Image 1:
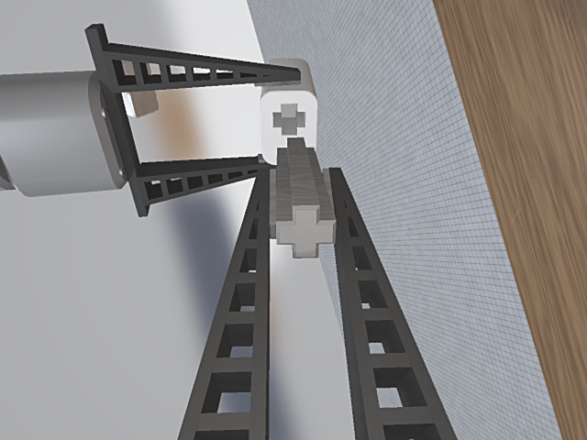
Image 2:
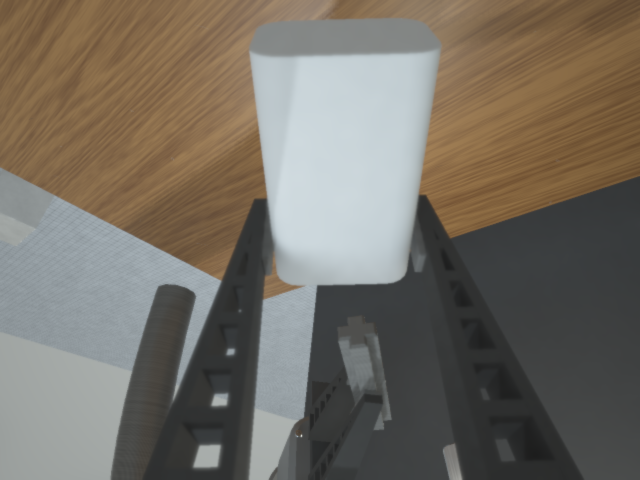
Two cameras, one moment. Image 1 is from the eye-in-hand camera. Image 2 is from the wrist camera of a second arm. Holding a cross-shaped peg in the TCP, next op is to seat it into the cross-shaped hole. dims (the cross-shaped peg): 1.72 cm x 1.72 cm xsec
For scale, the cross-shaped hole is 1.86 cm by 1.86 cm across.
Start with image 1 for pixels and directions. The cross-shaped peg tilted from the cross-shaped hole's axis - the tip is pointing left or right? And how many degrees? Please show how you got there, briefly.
Tip at [295, 154]
50 mm back along its center line: [301, 196]
If it were straight, that would be at [300, 216]
The difference has a component of 2.0 px right
At about 2.81 px/mm, that's 2.0 / 2.81 = 0.7 mm
Its tail end leans asin(0.7 / 50) = 1° that way, so its tip points left
Final answer: Left, 1°
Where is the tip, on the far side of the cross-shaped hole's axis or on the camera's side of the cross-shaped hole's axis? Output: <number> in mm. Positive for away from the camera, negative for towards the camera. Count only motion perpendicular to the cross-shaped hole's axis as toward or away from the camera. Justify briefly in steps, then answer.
Image 1: tip at [295, 154], cross-shaped hole at [289, 120]
Image 2: tip at [356, 330], cross-shaped hole at [357, 252]
Let g be the gap along the axis, d the offset away from image 1's camera, and s the offset to the right in image 1
s ≈ 1.8 mm
In image 1 it looks 15.9 mm out along the axis: 0.36 g + 0.93 d - 0.01 s = 15.9
In image 2 it looks 34.3 mm out along the axis: 0.75 g + 0.03 d - 0.66 s = 34.3
Solving: g = 47.4 mm, d = -1.2 mm
Final answer: -1.2
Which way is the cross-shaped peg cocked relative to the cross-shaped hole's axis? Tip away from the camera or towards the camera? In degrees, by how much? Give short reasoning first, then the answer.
If it were straight, the cross-shaped peg would be seen about 26° from end-on
It's seen about 17° from end-on
Its tail end leans 26 - 17 = 9° towards the camera, so its tip points away from the camera
Final answer: Away, 9°
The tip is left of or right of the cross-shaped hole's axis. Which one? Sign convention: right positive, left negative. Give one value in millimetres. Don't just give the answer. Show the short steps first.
Tip at [295, 154], cross-shaped hole at [289, 120]
Gap along the axis ≈ 47.6 mm
Pushed straight in, it lands at [292, 117]
Its miss has a component of 3.1 px right
Scale that way ≈ 1.76 px/mm
Offset = 3.1 / 1.76 = 1.8 mm
Final answer: 1.8
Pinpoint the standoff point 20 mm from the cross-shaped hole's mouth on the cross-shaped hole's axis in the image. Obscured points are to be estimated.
[290, 134]
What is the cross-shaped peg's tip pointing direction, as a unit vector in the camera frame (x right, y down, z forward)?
[-0.03, -0.44, 0.90]
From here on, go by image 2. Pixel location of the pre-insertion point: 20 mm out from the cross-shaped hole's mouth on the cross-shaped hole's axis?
[355, 289]
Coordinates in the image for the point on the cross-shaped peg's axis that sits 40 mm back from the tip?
[367, 378]
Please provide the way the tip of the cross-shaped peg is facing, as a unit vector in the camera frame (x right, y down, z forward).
[-0.19, -0.75, -0.64]
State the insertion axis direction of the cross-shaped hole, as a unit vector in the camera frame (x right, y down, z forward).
[-0.02, -0.76, -0.64]
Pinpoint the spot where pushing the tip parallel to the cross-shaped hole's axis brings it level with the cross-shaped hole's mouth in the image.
[361, 248]
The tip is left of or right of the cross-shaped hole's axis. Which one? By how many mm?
Right, 1.4 mm
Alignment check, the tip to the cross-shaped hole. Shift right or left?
Left
